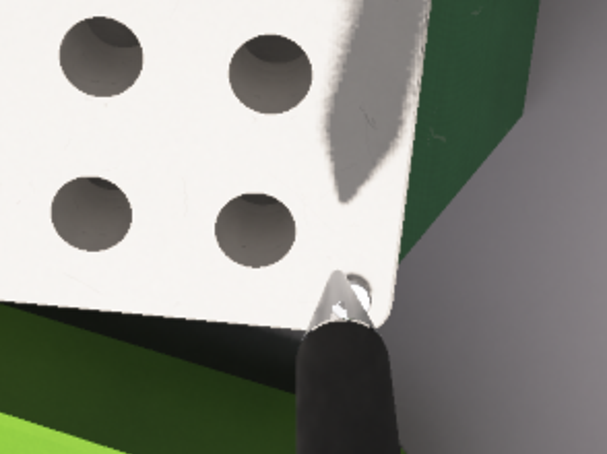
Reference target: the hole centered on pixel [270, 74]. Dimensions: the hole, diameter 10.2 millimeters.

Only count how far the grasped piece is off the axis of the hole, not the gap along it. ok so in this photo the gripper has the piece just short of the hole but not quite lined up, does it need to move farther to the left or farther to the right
farther to the left

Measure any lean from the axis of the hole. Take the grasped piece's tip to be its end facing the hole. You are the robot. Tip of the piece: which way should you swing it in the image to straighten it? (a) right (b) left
a

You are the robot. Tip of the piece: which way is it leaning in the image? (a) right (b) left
b

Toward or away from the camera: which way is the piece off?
Away from the camera
